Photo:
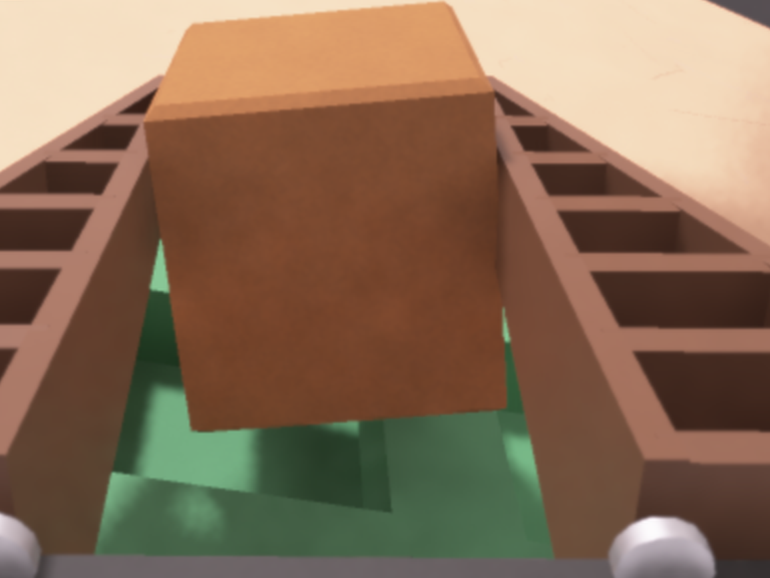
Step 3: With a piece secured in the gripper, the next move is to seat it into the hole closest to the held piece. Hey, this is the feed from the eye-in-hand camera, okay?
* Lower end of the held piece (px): (345, 343)
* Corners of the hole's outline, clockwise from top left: (129, 285), (374, 325), (391, 513), (79, 467)
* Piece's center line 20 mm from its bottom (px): (331, 195)
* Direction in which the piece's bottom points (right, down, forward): [0.09, 0.94, 0.32]
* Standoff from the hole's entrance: 0.0083 m
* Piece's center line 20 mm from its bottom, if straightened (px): (380, 205)
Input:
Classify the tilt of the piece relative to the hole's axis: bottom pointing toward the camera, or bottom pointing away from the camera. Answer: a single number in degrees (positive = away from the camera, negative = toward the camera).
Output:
-3
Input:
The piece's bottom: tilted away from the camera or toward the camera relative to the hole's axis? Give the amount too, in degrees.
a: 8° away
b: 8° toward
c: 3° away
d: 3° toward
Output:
d
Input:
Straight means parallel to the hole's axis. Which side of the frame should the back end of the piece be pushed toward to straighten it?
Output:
Right
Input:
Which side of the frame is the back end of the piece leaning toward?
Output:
Left
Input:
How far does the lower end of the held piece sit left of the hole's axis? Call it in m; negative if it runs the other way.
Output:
-0.0108
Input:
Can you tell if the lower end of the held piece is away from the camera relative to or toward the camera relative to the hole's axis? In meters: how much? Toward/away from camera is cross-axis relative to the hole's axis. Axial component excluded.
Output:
0.0022 m away
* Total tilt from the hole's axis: 17°
